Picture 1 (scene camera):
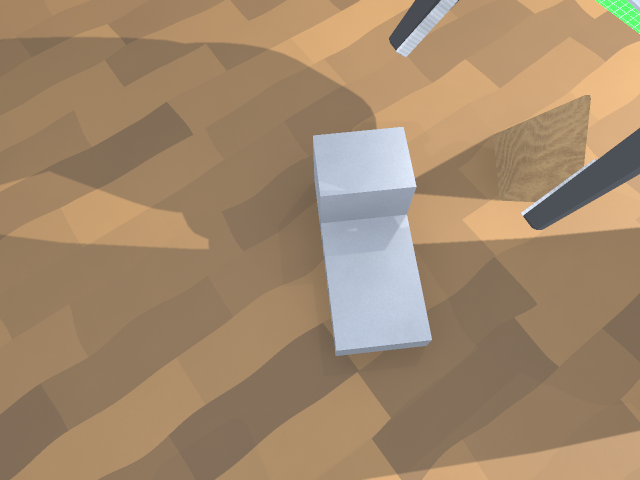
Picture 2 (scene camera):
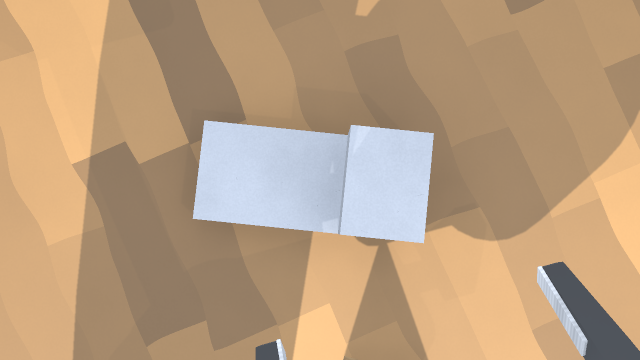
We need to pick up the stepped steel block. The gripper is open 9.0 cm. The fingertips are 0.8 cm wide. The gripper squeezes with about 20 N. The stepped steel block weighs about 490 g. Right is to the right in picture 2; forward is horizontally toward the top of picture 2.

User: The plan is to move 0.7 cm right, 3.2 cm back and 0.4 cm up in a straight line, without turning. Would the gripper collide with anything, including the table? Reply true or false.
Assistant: false
